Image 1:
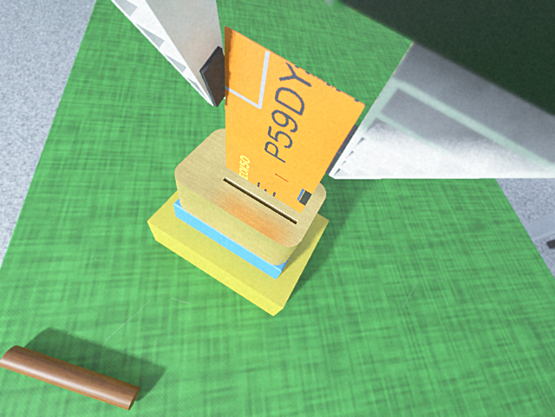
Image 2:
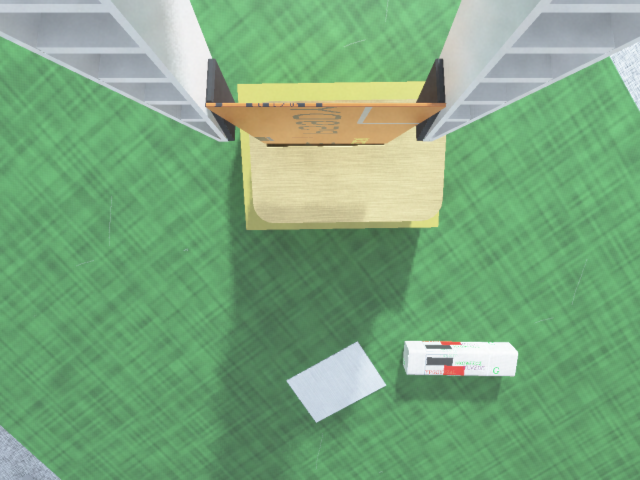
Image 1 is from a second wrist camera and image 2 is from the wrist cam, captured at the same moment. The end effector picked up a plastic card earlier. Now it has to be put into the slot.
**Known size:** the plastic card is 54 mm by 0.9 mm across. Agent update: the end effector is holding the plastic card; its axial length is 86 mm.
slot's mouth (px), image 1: [260, 200]
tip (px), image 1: [263, 189]
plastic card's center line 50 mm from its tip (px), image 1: [276, 135]
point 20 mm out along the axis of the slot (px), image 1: [265, 183]
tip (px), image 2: [325, 142]
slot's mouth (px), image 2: [325, 143]
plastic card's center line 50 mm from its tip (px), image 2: [325, 126]
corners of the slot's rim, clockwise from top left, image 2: [266, 141], [384, 139], [383, 145], [266, 147]
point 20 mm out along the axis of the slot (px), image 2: [325, 143]
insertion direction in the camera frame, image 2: [-0.01, -0.23, 0.97]
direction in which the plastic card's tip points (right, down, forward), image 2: [0.00, -0.14, 0.99]
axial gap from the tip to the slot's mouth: 14 mm
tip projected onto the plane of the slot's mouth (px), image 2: [325, 142]
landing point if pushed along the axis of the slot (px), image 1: [259, 200]

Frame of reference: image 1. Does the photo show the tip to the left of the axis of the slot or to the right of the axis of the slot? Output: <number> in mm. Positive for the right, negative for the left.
0

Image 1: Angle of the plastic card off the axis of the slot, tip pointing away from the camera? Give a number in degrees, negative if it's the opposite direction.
5

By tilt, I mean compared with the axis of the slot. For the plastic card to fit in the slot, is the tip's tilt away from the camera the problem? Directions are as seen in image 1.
Yes

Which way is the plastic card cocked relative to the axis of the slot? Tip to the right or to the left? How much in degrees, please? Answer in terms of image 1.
right, 1°
